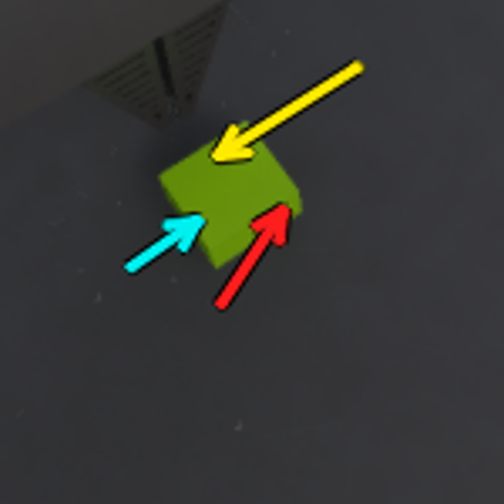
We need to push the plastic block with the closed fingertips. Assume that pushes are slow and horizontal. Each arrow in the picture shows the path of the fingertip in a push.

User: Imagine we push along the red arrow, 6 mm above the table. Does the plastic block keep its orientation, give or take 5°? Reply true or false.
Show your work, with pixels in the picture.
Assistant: The push goes from (221, 304) to (282, 211).
In the picture, it goes mostly up.
The center of mass is at (231, 193).
The push's line passes right of the center of mass.
Pushing up, right of the center of mass, turns it counterclockwise.
Answer: false
